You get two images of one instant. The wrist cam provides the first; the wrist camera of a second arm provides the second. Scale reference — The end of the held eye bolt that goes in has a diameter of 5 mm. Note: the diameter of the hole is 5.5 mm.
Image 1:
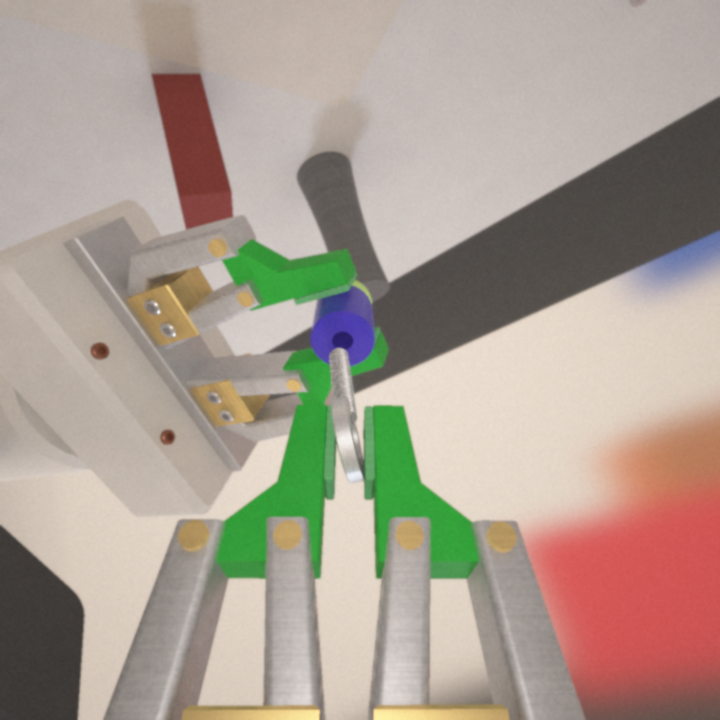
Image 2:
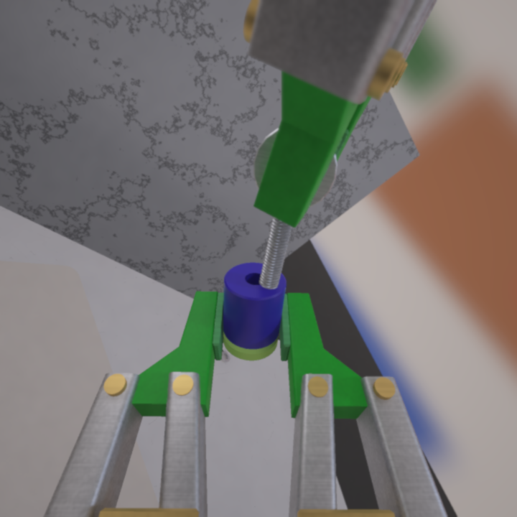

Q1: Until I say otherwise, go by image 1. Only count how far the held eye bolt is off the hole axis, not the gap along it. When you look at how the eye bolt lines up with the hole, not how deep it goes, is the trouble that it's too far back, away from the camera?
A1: Yes
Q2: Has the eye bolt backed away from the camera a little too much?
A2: Yes
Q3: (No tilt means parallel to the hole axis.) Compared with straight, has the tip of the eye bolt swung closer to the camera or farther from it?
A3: closer
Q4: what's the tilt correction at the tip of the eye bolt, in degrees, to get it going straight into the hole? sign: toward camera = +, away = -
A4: -4°
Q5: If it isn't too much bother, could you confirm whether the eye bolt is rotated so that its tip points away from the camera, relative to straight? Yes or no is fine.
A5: No
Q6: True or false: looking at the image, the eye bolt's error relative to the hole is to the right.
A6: False
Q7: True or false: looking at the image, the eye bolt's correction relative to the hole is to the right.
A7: True
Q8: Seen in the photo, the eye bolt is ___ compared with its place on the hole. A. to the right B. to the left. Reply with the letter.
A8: B
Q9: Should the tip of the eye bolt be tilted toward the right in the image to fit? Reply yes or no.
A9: yes
